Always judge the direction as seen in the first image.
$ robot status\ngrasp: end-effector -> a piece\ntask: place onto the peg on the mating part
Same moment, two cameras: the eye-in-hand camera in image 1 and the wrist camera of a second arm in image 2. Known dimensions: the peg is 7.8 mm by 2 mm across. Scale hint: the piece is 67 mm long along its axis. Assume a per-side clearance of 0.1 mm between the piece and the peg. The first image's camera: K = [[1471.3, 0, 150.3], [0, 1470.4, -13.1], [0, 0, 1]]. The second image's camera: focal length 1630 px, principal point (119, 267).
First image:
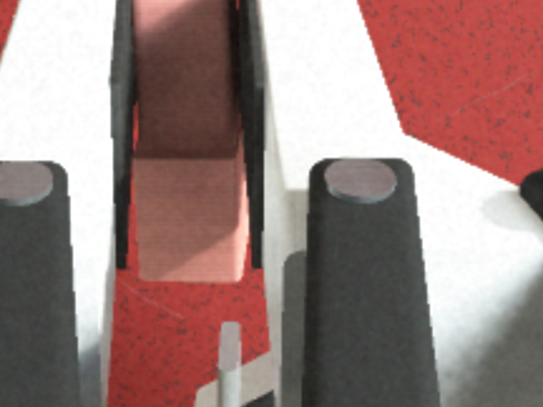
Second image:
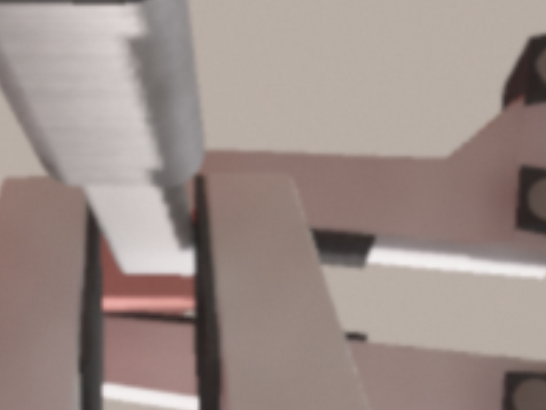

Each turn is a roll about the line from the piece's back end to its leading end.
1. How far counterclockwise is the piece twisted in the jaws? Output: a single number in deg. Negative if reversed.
-7
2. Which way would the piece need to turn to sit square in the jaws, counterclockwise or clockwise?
Counterclockwise
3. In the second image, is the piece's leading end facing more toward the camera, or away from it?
Toward
